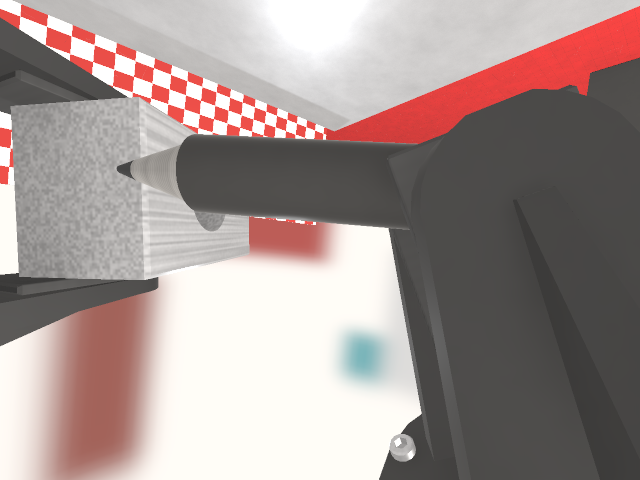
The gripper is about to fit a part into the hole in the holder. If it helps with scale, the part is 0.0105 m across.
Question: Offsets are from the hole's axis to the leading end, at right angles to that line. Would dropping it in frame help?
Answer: Yes
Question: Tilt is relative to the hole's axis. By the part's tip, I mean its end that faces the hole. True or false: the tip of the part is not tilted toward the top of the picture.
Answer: False
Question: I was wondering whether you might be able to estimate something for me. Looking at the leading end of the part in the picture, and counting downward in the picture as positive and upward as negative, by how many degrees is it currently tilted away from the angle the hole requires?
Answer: -5°
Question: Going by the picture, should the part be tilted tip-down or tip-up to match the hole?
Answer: tip-down
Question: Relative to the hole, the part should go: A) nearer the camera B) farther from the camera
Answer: B
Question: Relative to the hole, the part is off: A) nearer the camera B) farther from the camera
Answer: A
